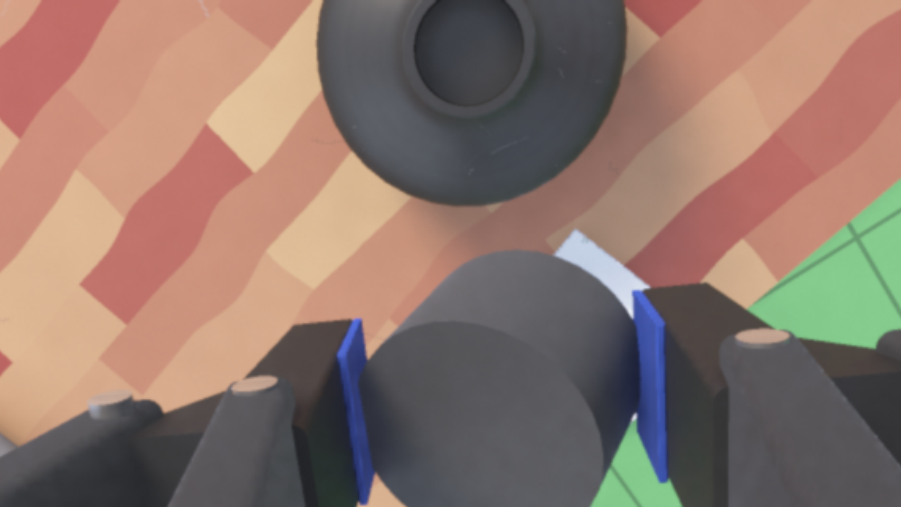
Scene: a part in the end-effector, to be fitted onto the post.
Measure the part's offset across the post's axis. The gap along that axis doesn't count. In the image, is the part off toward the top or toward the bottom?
Bottom
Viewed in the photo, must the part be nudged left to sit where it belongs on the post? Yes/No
Yes
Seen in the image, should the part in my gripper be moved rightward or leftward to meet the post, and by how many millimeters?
Leftward, 10 mm
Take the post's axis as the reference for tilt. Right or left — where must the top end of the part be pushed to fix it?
It must be pushed to the right.
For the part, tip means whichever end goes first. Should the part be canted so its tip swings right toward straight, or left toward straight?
Left
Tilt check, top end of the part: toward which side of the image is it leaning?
Left
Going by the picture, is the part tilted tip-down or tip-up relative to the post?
tip-up
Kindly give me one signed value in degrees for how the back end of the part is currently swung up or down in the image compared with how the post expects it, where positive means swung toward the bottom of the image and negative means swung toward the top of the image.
+12°
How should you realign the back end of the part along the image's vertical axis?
Tilt it up
